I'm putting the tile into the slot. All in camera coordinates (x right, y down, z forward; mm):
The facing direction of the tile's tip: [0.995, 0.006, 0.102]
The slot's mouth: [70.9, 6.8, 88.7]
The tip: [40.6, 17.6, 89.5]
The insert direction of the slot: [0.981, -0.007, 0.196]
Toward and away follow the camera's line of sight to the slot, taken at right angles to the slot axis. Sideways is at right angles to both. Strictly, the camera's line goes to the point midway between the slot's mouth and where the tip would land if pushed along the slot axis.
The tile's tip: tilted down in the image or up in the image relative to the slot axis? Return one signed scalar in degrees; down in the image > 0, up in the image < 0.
+2
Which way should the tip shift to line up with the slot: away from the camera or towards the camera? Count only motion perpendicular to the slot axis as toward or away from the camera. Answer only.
Towards
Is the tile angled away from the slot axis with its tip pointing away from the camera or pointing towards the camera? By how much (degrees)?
Towards, 5°
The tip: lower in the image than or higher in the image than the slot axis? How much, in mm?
Lower, 9 mm
